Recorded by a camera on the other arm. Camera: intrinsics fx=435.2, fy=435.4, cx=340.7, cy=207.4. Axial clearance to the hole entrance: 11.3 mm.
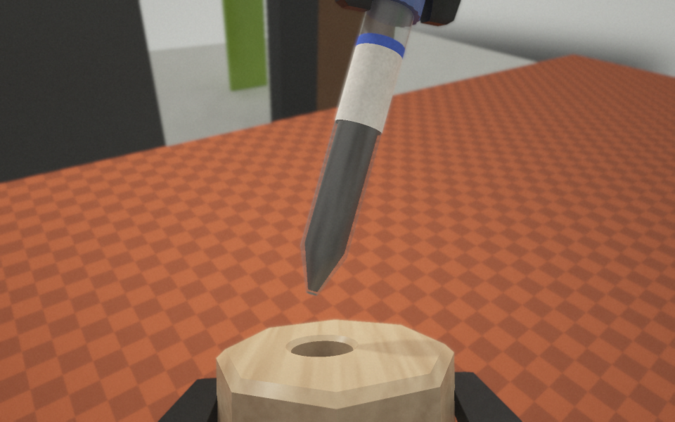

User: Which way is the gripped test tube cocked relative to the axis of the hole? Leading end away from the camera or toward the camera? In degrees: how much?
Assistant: 2 degrees away

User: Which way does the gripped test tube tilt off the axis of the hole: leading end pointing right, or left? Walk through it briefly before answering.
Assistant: Leading end at x=311, y=293
50 mm back along its center line: x=373, y=74
If it were straight, that would be at x=307, y=66
The difference has a component of 64.9 px right
At about 4.54 px/mm, that's 64.9 / 4.54 = 14.3 mm
Its tail end leans asin(14.3 / 50) = 17° that way, so its leading end points left
Final answer: Left
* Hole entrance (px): x=322, y=344
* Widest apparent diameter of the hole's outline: 62 px
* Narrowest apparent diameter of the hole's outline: 19 px
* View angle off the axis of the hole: 73 degrees
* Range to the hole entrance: 10.0 cm
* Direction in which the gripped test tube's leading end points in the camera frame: [-0.27, 0.96, 0.00]
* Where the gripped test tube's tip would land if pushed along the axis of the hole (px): x=312, y=345
